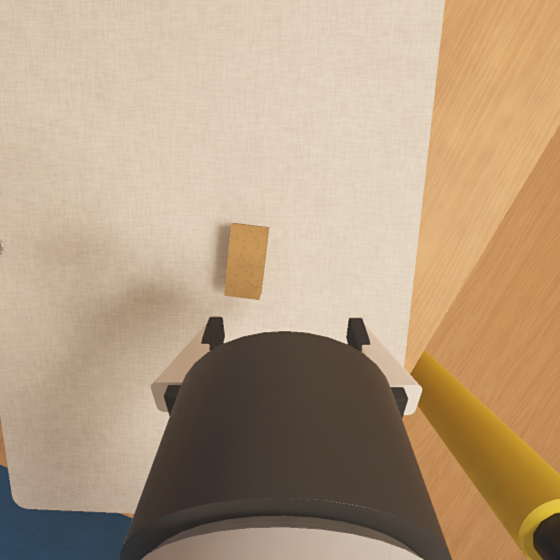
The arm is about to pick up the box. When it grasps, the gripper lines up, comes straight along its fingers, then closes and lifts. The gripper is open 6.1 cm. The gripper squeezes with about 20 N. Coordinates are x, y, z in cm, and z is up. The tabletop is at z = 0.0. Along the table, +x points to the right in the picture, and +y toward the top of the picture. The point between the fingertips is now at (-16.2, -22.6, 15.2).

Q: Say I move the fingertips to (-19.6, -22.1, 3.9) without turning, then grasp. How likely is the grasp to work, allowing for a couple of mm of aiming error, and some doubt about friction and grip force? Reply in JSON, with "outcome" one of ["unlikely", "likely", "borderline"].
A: {"outcome": "unlikely"}

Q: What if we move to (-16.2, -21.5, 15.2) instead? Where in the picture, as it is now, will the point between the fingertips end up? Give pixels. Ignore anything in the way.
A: (285, 305)

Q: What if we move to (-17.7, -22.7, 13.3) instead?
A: (259, 317)

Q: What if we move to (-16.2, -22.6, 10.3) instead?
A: (285, 302)

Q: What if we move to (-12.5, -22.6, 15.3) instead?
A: (360, 328)
